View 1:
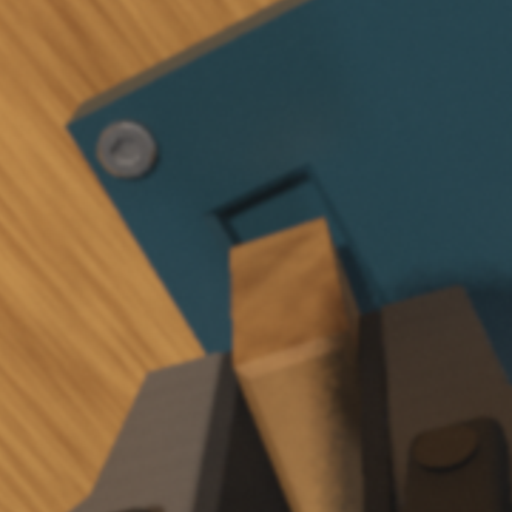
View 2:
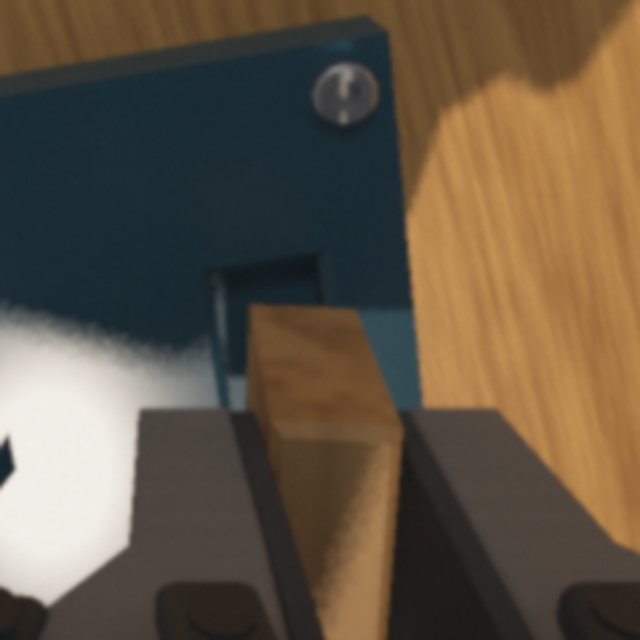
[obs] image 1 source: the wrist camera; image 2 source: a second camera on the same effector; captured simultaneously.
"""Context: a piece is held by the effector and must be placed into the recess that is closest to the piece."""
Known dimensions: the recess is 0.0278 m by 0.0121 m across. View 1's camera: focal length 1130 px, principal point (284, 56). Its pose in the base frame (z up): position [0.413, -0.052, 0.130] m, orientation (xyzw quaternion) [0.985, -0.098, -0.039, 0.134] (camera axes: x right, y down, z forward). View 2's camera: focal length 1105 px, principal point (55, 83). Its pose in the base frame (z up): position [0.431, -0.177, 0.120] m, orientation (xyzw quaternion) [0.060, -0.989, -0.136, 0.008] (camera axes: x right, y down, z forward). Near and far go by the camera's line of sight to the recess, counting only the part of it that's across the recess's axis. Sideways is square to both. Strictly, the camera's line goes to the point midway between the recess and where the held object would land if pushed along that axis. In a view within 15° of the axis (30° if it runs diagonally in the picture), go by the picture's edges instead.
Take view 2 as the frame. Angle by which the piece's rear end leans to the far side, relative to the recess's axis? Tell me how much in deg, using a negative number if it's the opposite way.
-5
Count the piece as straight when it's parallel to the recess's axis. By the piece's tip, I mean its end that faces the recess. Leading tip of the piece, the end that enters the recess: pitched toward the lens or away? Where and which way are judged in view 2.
Away
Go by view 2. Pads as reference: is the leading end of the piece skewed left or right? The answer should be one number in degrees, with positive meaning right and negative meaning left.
6
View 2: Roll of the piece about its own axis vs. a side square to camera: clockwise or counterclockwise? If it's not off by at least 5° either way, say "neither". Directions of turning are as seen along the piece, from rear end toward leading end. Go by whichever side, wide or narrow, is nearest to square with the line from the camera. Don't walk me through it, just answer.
clockwise
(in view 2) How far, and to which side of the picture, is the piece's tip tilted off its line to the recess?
4° to the right
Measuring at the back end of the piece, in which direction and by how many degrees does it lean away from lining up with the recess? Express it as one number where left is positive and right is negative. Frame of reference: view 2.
+4°
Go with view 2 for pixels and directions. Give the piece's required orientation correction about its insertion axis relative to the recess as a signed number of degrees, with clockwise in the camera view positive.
-10°
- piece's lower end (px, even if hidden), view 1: (314, 330)
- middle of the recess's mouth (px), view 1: (315, 293)
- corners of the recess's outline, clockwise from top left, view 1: (214, 219), (305, 174), (414, 365), (325, 405)
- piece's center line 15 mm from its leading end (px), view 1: (327, 408)
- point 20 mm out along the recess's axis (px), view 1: (310, 386)
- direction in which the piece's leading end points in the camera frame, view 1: [-0.06, -0.29, 0.96]
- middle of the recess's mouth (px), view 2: (280, 380)
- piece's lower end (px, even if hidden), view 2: (294, 418)
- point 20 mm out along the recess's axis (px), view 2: (320, 489)
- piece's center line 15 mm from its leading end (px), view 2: (313, 501)
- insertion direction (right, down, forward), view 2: [0.00, -0.27, 0.96]
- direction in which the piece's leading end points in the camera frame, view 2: [0.10, -0.22, 0.97]
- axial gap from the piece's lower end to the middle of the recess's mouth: 8.2 mm
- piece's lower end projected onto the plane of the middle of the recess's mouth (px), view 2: (279, 378)
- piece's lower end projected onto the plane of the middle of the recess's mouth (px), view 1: (316, 295)
